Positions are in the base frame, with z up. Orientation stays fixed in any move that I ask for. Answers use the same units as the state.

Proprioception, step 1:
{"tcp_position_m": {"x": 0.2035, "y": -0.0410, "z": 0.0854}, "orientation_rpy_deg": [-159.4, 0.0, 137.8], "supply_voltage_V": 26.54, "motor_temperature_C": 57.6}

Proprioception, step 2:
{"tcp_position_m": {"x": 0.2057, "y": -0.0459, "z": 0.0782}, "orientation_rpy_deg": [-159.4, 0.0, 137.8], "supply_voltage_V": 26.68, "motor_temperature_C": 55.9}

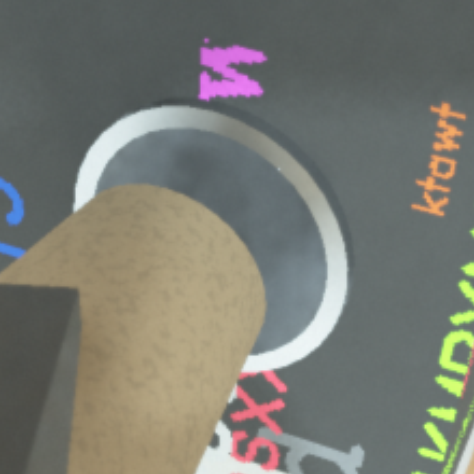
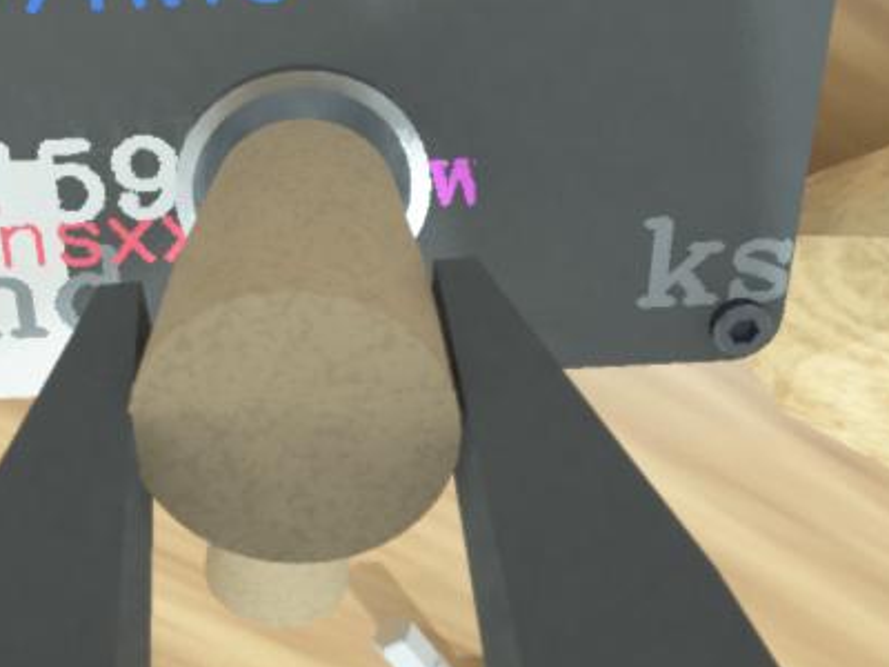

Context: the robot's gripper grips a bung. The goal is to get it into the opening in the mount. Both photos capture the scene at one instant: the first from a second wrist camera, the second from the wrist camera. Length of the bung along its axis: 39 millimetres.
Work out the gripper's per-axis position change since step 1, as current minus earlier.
{"x": 0.0022, "y": -0.0049, "z": -0.0072}
